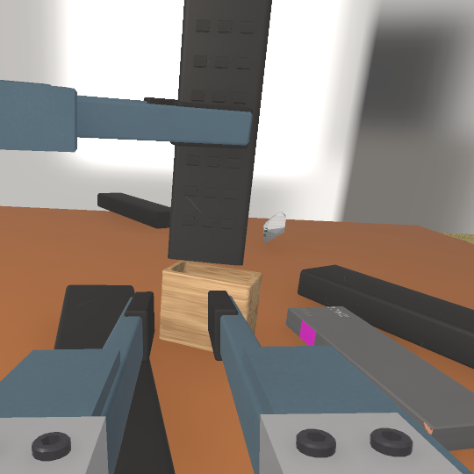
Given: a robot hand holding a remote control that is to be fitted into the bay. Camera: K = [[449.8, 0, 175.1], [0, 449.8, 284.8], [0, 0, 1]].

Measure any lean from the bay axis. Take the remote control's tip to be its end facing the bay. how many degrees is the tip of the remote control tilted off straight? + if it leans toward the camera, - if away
+3°

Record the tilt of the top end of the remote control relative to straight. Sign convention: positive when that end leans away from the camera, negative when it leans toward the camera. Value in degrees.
3°

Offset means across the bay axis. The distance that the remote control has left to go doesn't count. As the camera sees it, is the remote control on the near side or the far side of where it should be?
the far side

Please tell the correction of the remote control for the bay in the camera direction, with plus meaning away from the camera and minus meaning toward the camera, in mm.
-4.2 mm

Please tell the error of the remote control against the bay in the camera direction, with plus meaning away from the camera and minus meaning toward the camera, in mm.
+4.2 mm

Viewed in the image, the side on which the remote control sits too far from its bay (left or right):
Left

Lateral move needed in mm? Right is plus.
3.5 mm

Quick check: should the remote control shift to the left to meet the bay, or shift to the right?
It should shift to the right.
